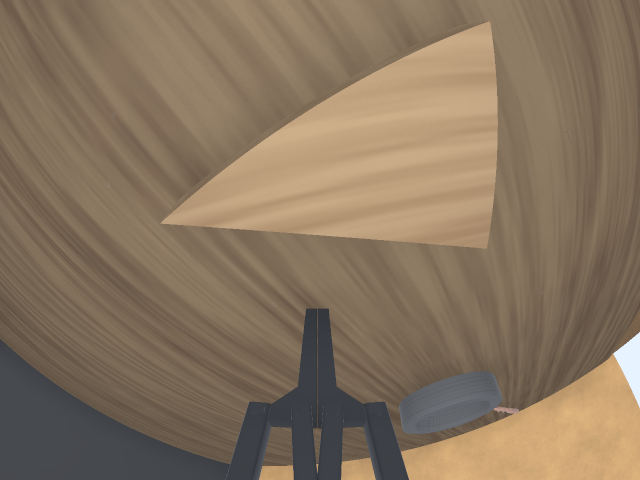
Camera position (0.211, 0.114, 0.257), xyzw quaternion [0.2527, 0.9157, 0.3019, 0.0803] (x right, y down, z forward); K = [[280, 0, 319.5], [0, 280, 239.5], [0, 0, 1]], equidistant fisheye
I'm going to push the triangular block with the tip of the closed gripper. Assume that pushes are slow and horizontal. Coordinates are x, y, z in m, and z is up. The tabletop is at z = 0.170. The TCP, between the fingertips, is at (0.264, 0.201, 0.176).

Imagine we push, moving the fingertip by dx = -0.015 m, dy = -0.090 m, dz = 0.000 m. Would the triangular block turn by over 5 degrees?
Yes.

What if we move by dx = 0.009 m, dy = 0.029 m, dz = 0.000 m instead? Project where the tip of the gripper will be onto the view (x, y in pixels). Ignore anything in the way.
(330, 348)

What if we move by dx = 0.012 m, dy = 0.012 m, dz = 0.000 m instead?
(310, 334)
